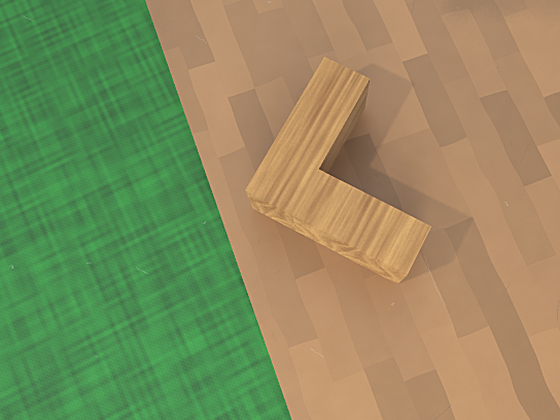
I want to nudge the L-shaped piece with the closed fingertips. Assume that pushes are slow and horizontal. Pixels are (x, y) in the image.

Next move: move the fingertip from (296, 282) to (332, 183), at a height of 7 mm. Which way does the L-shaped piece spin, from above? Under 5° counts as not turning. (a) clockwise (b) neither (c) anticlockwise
b
